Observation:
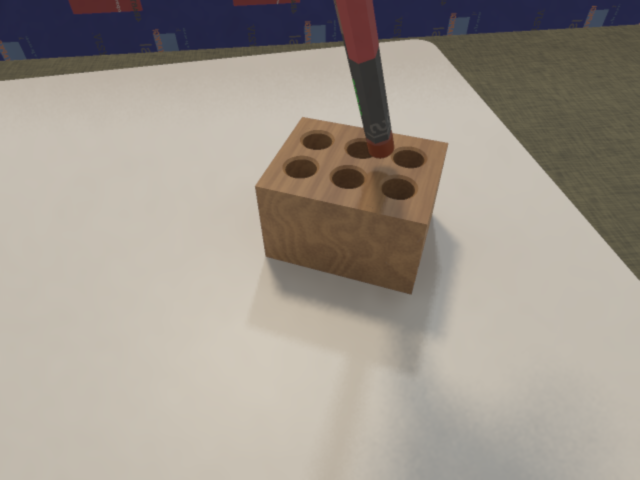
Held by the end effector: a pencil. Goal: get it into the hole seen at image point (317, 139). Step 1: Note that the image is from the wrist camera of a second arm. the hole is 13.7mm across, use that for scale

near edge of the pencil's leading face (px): (382, 158)
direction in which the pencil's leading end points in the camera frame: [0.23, 0.44, 0.87]
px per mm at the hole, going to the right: 2.2
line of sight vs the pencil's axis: 38.0 deg
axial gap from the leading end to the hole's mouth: 8.1 mm
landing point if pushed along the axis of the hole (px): (380, 165)
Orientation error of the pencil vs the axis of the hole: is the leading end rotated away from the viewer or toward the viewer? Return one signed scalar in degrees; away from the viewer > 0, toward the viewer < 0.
17.0
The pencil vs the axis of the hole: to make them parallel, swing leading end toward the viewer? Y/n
yes
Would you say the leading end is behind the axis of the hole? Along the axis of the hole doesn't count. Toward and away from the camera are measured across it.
no
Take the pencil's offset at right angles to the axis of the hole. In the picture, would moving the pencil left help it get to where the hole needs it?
Yes
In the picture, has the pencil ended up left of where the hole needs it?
No
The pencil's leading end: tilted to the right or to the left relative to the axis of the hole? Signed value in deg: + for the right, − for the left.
11.8
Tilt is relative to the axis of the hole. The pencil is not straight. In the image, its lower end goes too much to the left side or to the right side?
right
